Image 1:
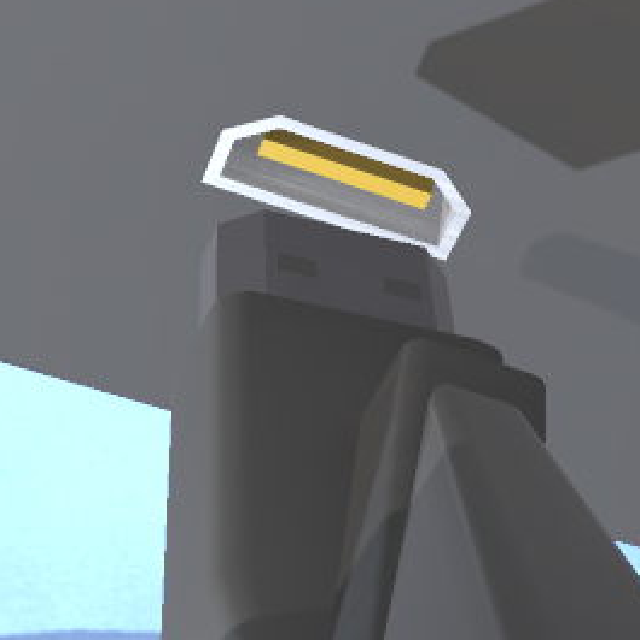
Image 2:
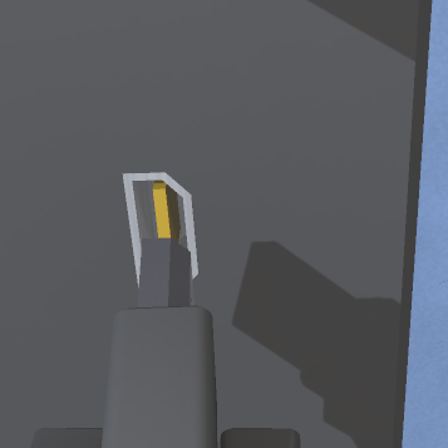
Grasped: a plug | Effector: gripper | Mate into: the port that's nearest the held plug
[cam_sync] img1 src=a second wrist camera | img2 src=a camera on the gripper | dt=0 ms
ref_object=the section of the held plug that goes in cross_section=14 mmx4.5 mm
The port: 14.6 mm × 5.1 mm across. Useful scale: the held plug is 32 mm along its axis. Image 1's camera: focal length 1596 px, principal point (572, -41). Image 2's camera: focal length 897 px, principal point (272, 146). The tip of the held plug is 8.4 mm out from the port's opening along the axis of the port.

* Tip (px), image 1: (331, 254)
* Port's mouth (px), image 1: (343, 182)
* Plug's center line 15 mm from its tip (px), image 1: (346, 457)
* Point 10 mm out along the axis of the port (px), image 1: (322, 293)
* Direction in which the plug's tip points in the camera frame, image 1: [-0.17, -0.53, 0.83]
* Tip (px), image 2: (170, 284)
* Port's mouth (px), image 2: (163, 236)
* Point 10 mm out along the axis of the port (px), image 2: (152, 297)
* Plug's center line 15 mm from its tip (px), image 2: (166, 415)
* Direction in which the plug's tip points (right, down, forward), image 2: [-0.06, -0.65, 0.76]
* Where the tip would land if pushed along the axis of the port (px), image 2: (177, 233)
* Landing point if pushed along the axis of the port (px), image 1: (348, 162)

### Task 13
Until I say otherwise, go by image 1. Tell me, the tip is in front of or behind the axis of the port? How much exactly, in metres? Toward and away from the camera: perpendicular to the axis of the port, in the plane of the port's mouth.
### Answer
In front, 0.0017 m

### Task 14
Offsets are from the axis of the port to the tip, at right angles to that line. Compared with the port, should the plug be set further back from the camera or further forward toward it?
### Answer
Further back

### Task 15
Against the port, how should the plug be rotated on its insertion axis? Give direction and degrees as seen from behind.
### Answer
Anticlockwise 2°

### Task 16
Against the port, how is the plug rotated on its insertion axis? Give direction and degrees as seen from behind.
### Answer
Clockwise 2°

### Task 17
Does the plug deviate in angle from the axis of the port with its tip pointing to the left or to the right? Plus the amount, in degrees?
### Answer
Left, 10 deg

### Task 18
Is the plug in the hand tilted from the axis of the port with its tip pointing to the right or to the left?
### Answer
Left

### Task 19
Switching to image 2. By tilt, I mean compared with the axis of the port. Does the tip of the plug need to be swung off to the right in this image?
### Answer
Yes.

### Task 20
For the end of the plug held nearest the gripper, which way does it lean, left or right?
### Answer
right
